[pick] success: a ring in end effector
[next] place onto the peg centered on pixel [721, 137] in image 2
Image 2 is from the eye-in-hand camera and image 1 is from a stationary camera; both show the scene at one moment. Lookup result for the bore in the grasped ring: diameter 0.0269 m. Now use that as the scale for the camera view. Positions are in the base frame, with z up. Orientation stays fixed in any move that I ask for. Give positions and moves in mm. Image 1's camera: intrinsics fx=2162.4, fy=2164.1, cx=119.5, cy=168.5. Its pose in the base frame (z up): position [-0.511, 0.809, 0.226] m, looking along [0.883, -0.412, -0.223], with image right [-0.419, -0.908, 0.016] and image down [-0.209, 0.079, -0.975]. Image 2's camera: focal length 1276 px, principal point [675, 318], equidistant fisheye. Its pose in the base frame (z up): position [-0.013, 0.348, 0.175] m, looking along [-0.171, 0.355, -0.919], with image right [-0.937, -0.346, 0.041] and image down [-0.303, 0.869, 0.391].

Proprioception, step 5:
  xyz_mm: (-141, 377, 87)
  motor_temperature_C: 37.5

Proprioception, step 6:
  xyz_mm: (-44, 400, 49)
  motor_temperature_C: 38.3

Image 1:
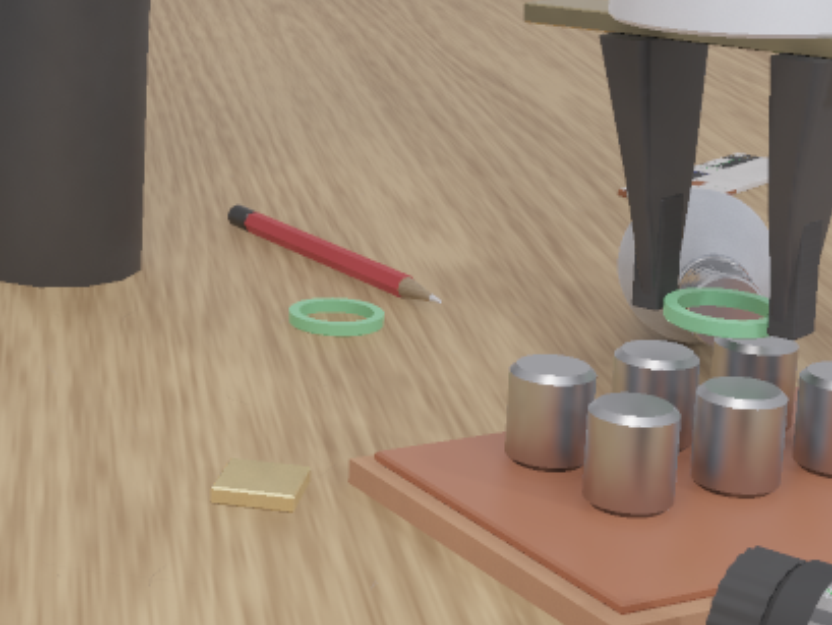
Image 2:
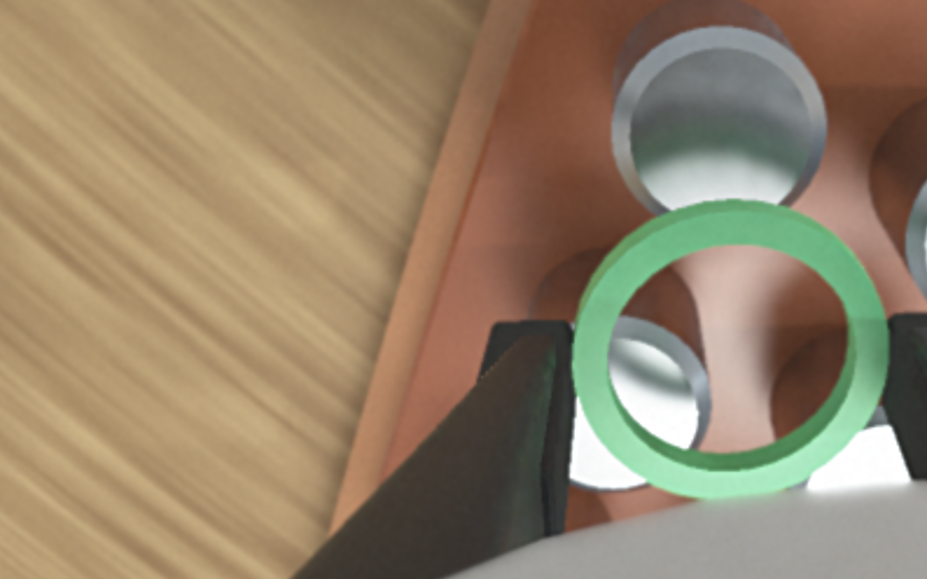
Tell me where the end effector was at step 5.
(-141, 377, 87)
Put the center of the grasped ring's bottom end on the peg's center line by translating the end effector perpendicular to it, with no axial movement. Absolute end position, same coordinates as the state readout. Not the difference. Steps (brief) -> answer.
Now at (-44, 400, 49)
Move by (8, -20, 0)
x: -44 + 8 = -36
y: 400 - 20 = 380
z: 49 + 0 = 49
Answer: (-36, 380, 49)
